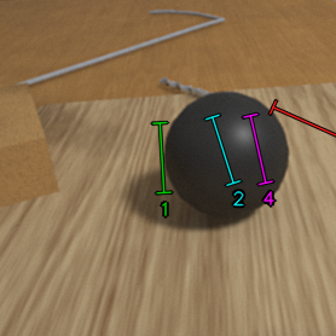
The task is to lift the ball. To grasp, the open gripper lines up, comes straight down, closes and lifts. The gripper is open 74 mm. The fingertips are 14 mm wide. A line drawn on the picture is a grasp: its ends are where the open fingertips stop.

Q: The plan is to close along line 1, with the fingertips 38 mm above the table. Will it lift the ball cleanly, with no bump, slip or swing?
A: No
